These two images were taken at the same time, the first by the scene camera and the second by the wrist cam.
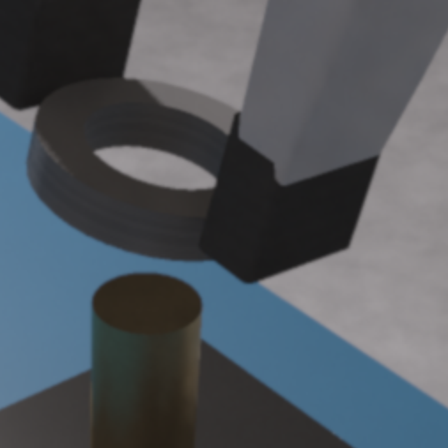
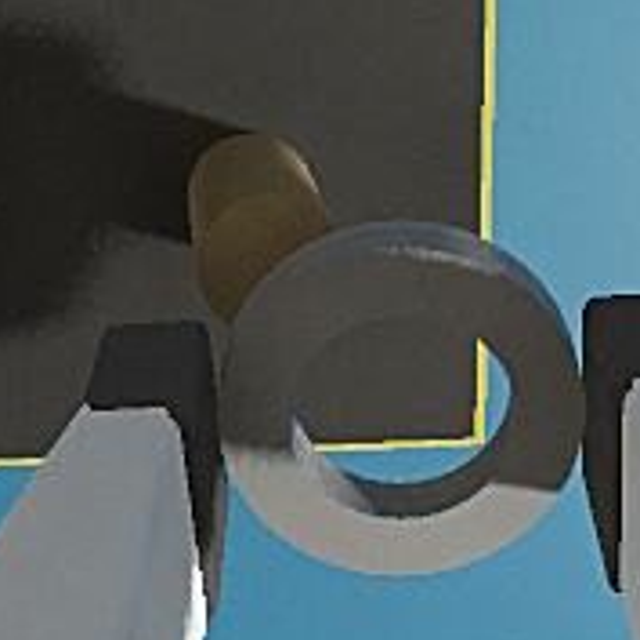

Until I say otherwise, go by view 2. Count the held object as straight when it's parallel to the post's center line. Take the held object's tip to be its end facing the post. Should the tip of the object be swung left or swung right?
It should be swung left.

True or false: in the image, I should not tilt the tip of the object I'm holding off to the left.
False

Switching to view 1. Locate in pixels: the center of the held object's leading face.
(152, 189)

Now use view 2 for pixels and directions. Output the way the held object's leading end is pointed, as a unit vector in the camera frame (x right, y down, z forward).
[-0.06, -0.52, 0.85]

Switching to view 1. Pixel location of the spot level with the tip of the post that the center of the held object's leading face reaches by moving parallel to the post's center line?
(150, 239)

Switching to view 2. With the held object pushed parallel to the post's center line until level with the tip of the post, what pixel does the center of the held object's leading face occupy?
(389, 362)

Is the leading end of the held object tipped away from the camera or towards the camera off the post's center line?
towards

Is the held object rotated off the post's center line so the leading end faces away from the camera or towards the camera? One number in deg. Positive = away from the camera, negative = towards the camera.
-5.8

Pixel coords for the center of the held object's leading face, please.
(400, 387)

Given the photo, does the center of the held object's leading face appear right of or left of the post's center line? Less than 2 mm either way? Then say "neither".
right

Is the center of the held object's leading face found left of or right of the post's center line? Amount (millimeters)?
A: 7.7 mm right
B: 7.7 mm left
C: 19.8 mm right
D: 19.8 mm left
A

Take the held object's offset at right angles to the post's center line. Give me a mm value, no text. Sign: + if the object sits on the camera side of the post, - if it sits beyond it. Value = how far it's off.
-13.8

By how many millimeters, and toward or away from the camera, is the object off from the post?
13.8 mm away from the camera.

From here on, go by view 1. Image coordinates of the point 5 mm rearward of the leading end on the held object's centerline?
(160, 158)

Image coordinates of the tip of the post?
(147, 302)

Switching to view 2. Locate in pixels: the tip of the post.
(271, 267)
